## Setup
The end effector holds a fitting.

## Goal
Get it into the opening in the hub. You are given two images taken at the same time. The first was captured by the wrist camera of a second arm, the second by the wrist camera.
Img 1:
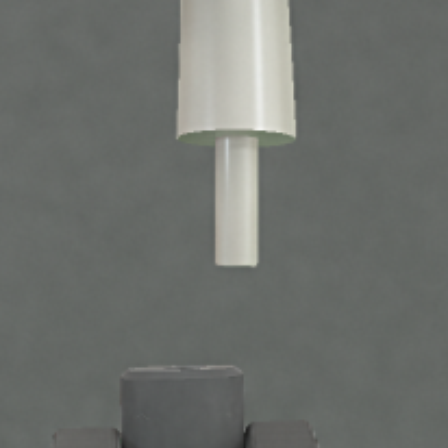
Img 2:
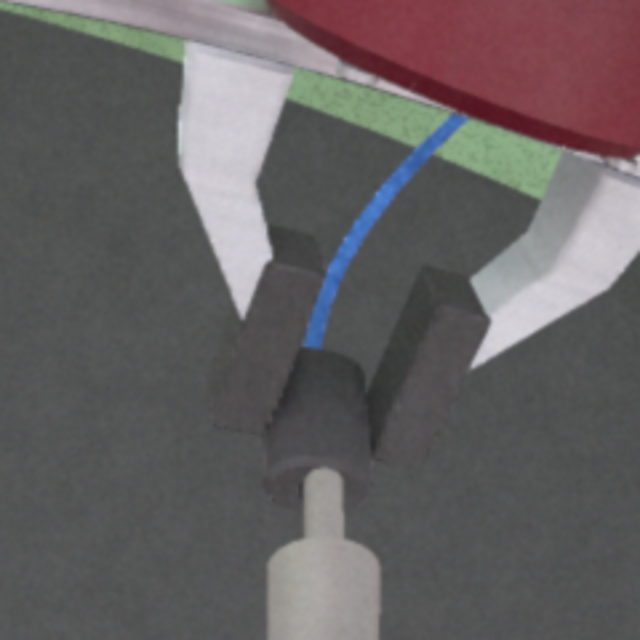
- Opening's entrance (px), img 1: [185, 367]
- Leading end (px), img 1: [236, 265]
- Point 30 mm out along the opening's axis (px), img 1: [176, 140]
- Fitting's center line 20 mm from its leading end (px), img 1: [236, 89]
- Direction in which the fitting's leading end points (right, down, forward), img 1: [0.00, 0.99, 0.11]
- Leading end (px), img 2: [323, 479]
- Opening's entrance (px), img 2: [314, 491]
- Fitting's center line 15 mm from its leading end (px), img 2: [323, 576]
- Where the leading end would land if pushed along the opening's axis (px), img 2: [320, 406]
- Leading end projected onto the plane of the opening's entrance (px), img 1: [239, 374]
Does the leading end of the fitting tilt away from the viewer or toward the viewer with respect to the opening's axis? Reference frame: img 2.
Away
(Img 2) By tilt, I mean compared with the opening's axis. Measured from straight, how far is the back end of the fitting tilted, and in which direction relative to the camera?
3°, toward the camera
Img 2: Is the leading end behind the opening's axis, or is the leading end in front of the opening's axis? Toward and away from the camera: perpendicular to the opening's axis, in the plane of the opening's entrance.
In front
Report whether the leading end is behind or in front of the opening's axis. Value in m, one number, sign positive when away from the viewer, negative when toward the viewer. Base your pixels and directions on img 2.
-0.0188
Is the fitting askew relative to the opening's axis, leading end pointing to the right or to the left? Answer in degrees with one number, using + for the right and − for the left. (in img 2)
1
